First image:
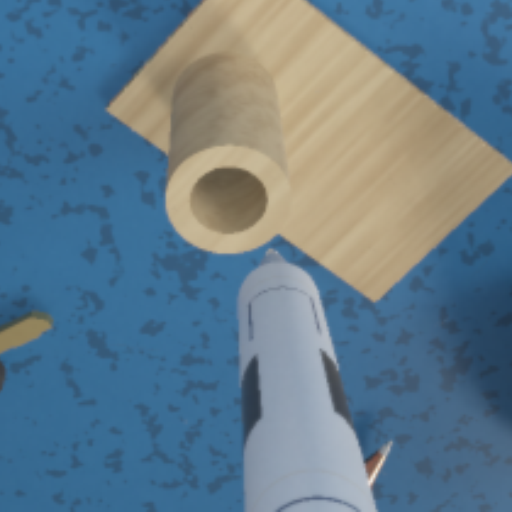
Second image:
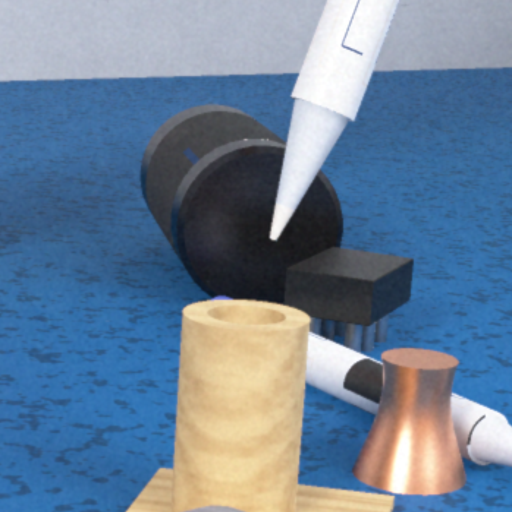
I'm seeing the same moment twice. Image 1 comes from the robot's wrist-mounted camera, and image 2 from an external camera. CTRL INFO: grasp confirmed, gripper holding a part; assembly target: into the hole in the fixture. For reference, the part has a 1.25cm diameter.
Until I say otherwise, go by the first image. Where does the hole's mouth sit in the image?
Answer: (228, 200)
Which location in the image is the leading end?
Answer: (271, 251)
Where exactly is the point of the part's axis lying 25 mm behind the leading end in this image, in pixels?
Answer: (278, 301)
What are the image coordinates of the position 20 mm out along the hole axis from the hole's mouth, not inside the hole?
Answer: (231, 267)
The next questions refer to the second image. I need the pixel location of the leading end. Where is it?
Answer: (272, 239)
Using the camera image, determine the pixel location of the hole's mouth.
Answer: (246, 314)
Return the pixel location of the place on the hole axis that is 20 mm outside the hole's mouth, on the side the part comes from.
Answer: (253, 212)
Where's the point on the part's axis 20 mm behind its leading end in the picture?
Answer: (311, 138)
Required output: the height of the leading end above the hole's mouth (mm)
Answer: 16
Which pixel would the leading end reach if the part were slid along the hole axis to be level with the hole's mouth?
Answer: (266, 323)
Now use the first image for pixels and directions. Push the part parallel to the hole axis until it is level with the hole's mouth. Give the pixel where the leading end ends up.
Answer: (265, 198)
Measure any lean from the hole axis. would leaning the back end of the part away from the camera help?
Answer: yes
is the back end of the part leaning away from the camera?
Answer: no
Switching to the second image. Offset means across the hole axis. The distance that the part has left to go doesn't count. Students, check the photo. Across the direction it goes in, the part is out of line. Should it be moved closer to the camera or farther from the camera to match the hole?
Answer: Farther
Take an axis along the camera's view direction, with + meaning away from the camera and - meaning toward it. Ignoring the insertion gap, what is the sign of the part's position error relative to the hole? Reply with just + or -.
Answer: -
